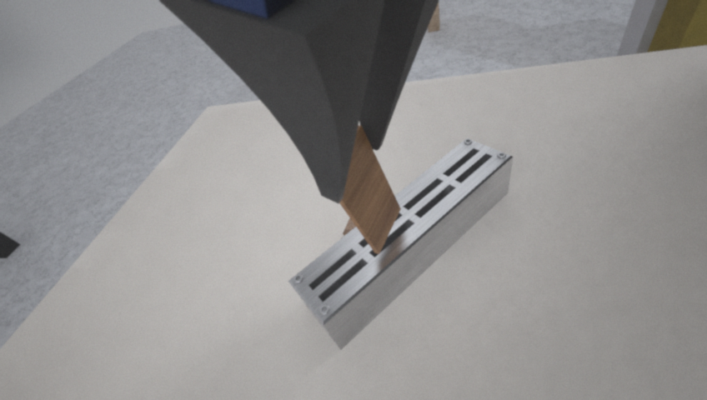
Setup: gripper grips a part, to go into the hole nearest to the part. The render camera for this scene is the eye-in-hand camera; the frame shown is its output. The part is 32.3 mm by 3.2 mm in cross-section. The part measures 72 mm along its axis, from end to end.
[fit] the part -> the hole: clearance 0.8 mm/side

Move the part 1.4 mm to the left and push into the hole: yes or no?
No. That move goes the wrong way. Tilt the part's rear end 9.0 degrees to the right and 5.8 degrees away from the viewer, pivoting on its leading end. Turn it 20.0 degrees clockwise, as seen from its rear end. Shift the part 1.4 mm to the right. Then push it straight in.

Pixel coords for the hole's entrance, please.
(392, 237)

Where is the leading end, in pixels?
(388, 230)

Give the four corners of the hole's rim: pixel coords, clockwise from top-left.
(369, 252), (408, 219), (414, 223), (374, 257)

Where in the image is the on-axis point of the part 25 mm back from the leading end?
(375, 207)

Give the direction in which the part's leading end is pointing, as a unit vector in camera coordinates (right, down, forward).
[0.36, 0.56, 0.74]

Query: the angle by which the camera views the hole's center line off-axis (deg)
37.6

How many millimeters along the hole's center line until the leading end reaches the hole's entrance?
7.3 mm

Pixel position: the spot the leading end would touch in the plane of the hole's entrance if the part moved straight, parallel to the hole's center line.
(390, 237)
